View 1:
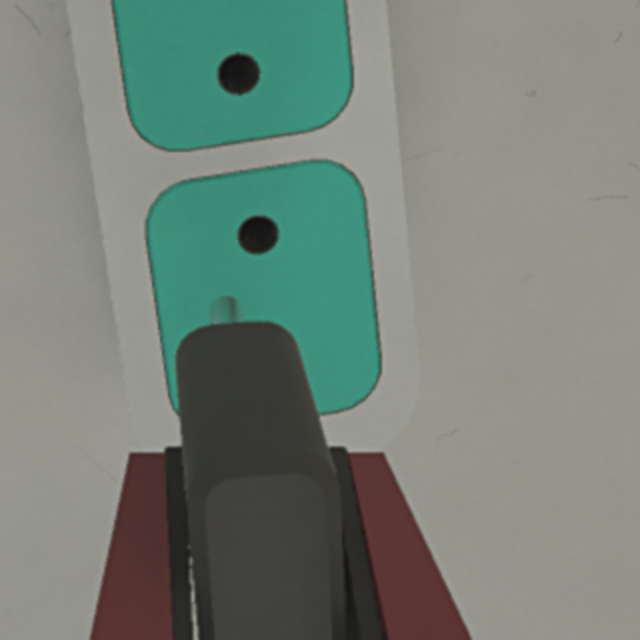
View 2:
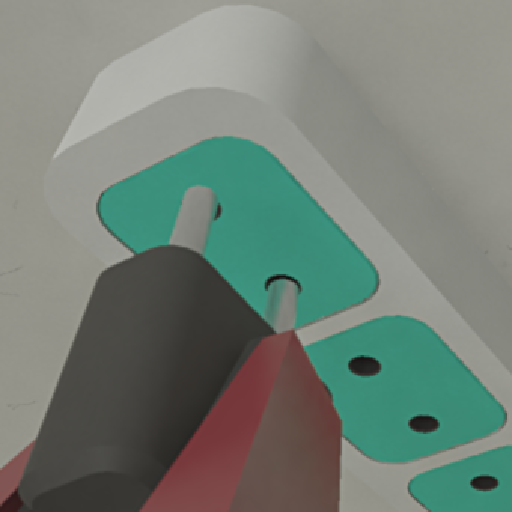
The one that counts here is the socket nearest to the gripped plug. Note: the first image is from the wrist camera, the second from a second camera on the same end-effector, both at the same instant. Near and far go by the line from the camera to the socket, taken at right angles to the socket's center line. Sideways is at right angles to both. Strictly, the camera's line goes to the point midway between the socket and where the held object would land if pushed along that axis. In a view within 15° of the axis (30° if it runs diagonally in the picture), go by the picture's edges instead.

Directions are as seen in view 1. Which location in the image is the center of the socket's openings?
(266, 299)

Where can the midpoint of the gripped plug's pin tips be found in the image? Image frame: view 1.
(229, 375)

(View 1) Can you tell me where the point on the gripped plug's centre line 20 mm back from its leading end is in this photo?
(244, 457)

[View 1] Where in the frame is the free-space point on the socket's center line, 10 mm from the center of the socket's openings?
(280, 329)

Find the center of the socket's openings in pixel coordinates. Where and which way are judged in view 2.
(243, 248)

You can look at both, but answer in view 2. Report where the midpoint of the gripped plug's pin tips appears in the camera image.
(244, 244)

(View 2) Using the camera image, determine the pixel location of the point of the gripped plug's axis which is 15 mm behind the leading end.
(228, 322)

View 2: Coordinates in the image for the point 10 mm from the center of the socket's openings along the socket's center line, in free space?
(230, 297)

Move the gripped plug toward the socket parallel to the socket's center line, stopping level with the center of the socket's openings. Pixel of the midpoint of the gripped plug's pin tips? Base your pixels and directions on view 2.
(255, 204)

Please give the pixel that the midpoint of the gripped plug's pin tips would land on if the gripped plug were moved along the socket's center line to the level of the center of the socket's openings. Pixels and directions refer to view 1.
(220, 348)

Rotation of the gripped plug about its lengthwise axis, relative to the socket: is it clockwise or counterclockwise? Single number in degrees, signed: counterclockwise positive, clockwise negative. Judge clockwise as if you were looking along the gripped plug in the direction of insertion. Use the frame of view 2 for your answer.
-3

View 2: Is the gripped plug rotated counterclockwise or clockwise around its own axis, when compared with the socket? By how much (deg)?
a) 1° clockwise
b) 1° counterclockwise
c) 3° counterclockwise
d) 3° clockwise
d

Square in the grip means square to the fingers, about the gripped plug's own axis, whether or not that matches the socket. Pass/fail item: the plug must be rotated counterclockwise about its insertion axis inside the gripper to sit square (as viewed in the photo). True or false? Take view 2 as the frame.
False

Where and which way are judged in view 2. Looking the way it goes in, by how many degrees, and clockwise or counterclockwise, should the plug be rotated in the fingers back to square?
It should be rotated 5° clockwise back to square.

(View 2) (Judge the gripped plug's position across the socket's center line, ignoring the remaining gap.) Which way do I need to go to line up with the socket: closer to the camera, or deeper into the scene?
Deeper into the scene.

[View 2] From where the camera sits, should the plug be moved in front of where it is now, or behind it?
behind

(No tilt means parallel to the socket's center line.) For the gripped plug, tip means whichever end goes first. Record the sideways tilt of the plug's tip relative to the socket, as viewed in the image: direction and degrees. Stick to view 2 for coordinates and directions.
Left, 2°

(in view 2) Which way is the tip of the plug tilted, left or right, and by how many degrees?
Left, 2 degrees
